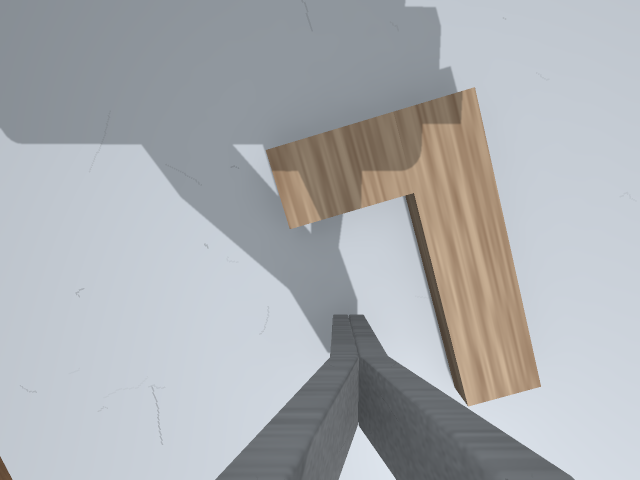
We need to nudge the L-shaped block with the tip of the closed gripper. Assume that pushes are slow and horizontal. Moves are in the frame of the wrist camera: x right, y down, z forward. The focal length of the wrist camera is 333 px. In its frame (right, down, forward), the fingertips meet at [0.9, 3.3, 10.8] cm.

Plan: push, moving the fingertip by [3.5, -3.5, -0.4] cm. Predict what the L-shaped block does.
It slides, and turns counterclockwise by about 20° (seen from above).
